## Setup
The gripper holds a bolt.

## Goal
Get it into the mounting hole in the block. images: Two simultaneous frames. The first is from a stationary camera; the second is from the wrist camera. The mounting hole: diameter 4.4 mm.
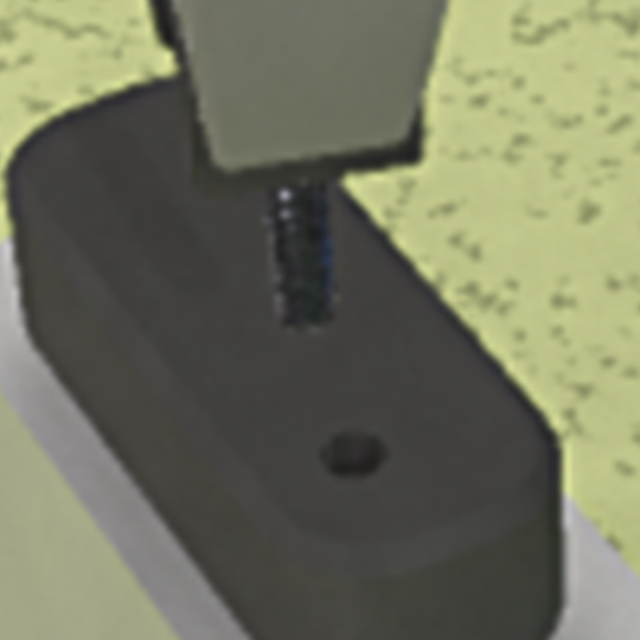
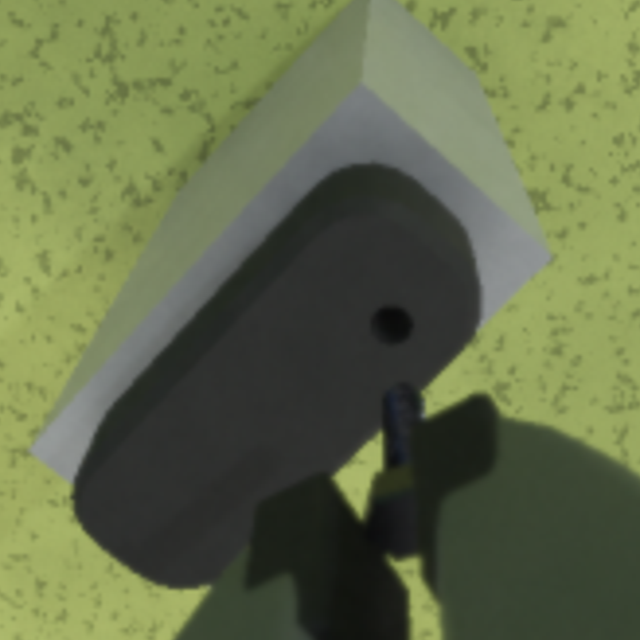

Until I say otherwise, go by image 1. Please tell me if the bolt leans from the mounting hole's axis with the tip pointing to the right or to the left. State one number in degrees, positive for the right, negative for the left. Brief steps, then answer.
Tip at (305, 312)
10 mm back along its center line: (296, 191)
If it were straight, that would be at (296, 191)
The difference has a component of 0.0 px to the left
At about 16.34 px/mm, that's 0.0 / 16.34 = 0.0 mm
Its back end leans asin(0.0 / 10) = 0° that way
So: 0
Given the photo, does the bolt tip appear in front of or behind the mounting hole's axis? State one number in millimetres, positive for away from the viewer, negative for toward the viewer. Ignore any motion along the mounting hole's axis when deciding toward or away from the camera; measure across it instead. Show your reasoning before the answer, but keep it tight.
Image 1: tip at (305, 312), mounting hole at (353, 454)
Image 2: tip at (403, 401), mounting hole at (391, 325)
Let g be the gap along the axis, d the offset away from image 1's camera, and s the offset to the right in image 1
s ≈ -2.4 mm
In image 1 it looks 9.1 mm out along the axis: 0.72 g + 0.7 d = 9.1
In image 2 it looks 1.0 mm across the axis (right is positive): -0.94 d - 0.35 s = 1.0
Solving: g = 12.8 mm, d = -0.2 mm
So: -0.2
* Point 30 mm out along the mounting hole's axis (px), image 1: (329, 97)
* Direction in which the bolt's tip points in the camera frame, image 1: [0.04, 0.74, 0.67]
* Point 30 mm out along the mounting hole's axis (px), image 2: (393, 473)
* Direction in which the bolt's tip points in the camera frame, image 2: [0.00, -0.36, 0.93]
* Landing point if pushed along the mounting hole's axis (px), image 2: (401, 344)
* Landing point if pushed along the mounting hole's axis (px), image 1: (317, 459)
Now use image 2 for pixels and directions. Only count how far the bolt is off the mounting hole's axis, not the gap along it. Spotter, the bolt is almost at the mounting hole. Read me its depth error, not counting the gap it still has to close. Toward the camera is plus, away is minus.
-2.2 mm
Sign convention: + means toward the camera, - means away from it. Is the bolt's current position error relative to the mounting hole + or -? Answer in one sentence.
The error is -.
